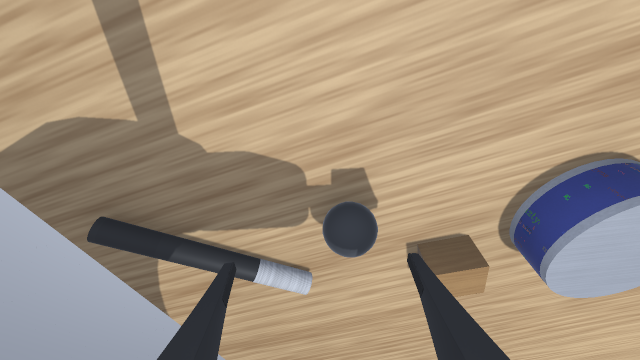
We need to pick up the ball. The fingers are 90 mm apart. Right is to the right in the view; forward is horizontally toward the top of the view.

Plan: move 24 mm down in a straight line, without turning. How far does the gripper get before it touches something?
All the way
